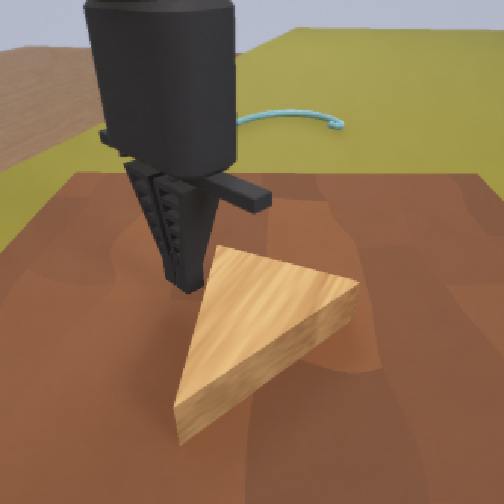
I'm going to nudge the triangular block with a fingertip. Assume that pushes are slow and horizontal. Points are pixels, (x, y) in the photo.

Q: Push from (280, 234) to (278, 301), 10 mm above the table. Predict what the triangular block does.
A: It slides, and turns clockwise by about 15° (seen from above).
